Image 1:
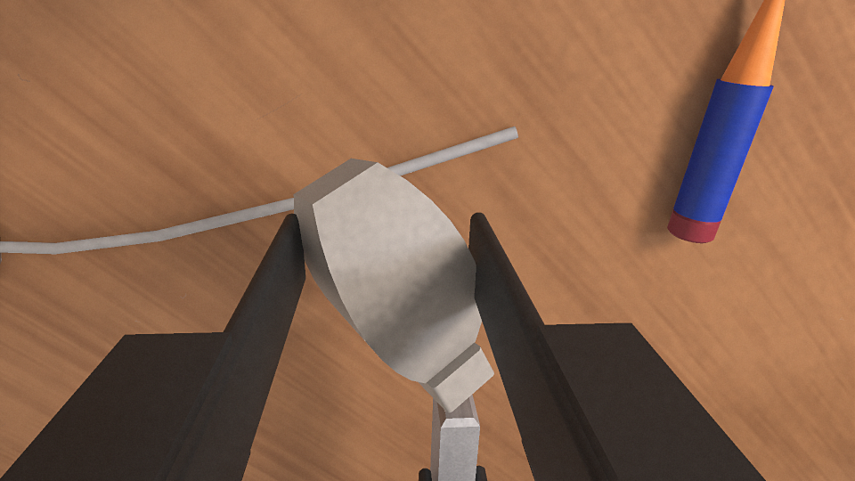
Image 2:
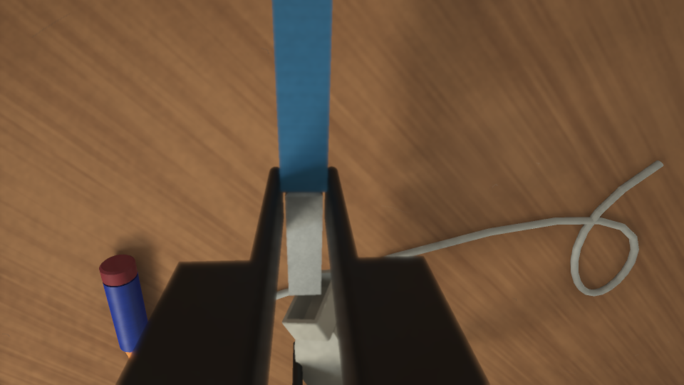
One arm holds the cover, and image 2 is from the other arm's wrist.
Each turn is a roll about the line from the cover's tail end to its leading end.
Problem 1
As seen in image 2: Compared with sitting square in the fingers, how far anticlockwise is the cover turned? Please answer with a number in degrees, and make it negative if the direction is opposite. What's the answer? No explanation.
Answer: -26
